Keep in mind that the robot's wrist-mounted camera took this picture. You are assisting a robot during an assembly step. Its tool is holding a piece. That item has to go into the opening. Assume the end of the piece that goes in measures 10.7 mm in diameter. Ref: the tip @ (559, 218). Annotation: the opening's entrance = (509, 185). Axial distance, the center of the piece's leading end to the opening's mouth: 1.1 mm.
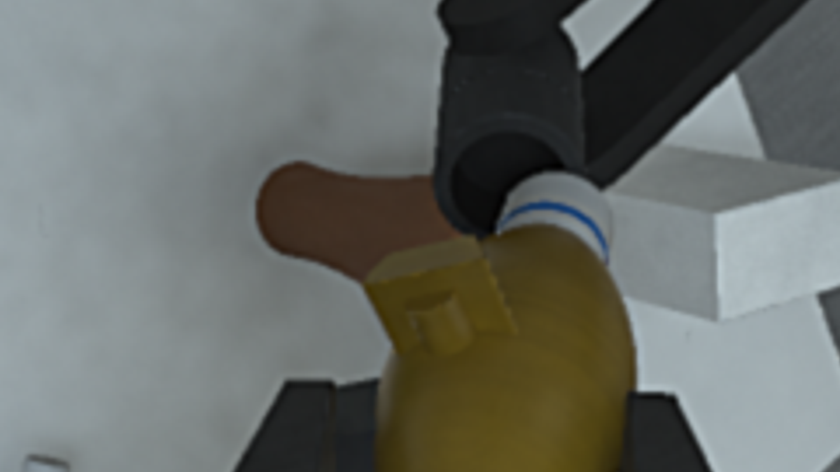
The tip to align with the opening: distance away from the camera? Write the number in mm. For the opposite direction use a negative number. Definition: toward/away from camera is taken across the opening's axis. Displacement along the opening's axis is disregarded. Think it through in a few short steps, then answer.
Tip at (559, 218), opening at (509, 185)
Gap along the axis ≈ 1.1 mm
Pushed straight in, it lands at (559, 212)
Its miss has a component of 28.1 px further from the camera
Scale that way ≈ 9.28 px/mm
Offset = 28.1 / 9.28 = 3.0 mm
Answer: -3.0
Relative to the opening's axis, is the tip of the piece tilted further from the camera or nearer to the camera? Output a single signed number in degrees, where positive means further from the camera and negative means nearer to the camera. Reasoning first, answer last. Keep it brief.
Tip at (559, 218)
30 mm back along its center line: (501, 422)
If it were straight, that would be at (565, 409)
The difference has a component of 16.1 px further from the camera
At about 9.64 px/mm, that's 16.1 / 9.64 = 1.7 mm
Its rear end leans asin(1.7 / 30) = 3° that way, so its tip points nearer to the camera
Answer: -3
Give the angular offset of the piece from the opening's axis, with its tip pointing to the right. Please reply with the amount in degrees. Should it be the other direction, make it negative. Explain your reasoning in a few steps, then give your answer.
Tip at (559, 218)
30 mm back along its center line: (501, 422)
If it were straight, that would be at (565, 409)
The difference has a component of 64.0 px to the left
At about 12.12 px/mm, that's 64.0 / 12.12 = 5.3 mm
Its rear end leans asin(5.3 / 30) = 10° that way, so its tip points to the right
Answer: 10
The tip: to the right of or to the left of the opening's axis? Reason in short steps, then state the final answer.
Tip at (559, 218), opening at (509, 185)
Gap along the axis ≈ 1.1 mm
Pushed straight in, it lands at (559, 212)
Its miss has a component of 50.5 px to the right
Scale that way ≈ 10.48 px/mm
Offset = 50.5 / 10.48 = 4.8 mm
Answer: Right
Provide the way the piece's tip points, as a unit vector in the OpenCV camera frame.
[0.19, -0.71, 0.68]
